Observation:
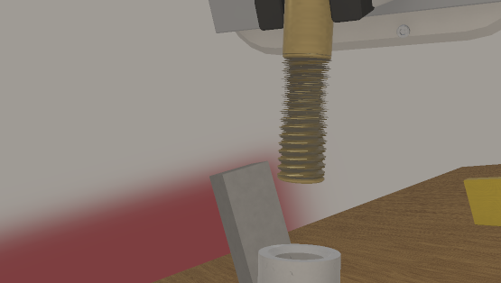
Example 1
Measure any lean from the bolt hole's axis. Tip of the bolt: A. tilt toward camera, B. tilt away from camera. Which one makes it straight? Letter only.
A

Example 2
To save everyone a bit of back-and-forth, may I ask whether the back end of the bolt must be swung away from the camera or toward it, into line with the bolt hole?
Away

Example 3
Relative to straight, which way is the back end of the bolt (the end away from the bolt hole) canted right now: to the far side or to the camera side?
Camera side

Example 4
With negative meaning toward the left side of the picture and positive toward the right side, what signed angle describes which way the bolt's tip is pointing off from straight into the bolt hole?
-1.7°

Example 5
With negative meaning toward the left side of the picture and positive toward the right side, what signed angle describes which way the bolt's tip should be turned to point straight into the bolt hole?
+1.7°

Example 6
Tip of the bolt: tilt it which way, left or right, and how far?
1.7° to the right
